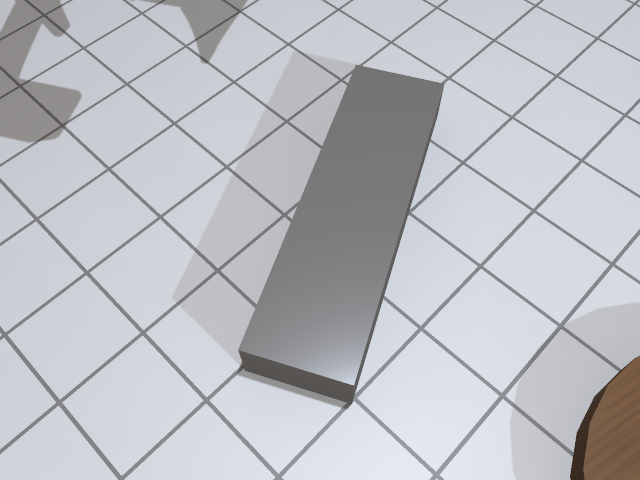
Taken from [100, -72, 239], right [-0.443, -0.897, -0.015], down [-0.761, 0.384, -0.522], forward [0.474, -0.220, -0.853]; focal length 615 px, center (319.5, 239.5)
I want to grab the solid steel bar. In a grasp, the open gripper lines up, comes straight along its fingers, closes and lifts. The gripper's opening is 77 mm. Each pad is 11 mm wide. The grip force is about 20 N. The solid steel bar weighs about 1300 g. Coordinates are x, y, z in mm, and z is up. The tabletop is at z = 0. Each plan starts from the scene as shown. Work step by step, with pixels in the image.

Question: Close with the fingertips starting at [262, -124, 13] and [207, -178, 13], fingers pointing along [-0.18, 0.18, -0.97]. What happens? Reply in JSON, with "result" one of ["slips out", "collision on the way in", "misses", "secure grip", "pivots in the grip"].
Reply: Open fingertips: [272, 183] and [437, 229]
Their height above the table: 13 mm
Way in: clear.
The fingers overlap it by 11 mm from their tips.
Width at the pads: 44 mm
Once gripped, the pads press on it head-on.
Weight: about 1300 g
Center of mass: [354, 213]
The pads can hold that.
Answer: {"result": "secure grip"}

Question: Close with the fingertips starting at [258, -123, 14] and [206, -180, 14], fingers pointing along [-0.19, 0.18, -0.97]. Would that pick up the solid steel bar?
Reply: Open fingertips: [273, 189] and [442, 228]
Their height above the table: 14 mm
Way in: clear.
The fingers overlap it by 11 mm from their tips.
Width at the pads: 44 mm
Once gripped, the pads press on it head-on.
Weight: about 1300 g
Center of mass: [354, 213]
The pads can hold that.
Answer: Yes.

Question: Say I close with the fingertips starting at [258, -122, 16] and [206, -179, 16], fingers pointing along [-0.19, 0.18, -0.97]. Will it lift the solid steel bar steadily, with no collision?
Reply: Open fingertips: [271, 187] and [441, 226]
Their height above the table: 16 mm
Way in: clear.
The fingers overlap it by 9 mm from their tips.
Width at the pads: 44 mm
Once gripped, the pads press on it head-on.
Weight: about 1300 g
Center of mass: [354, 213]
The pads can hold that.
Answer: Yes

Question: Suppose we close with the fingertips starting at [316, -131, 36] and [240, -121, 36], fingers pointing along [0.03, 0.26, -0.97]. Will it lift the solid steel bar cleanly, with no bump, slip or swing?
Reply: Open fingertips: [236, 65] and [284, 191]
Their height above the table: 36 mm
Way in: clear.
Between the pads: nothing. They close 45 mm to the side of it.
Answer: No
